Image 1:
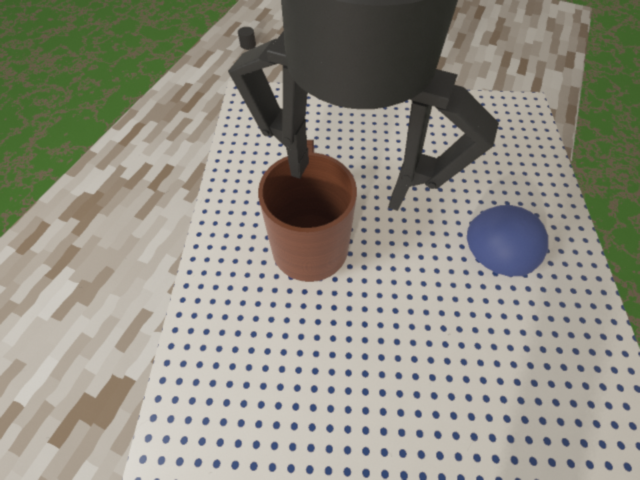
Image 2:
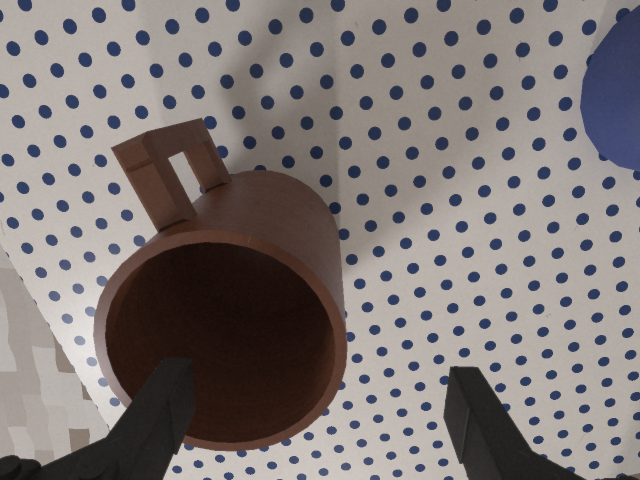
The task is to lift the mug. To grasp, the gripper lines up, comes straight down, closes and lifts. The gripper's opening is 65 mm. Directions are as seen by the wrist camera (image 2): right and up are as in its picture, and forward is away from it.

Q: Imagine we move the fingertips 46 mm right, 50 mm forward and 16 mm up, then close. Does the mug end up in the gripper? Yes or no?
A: No

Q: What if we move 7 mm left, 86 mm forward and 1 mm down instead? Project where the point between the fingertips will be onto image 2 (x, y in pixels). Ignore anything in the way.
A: [304, 328]

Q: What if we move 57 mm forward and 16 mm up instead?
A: [319, 296]
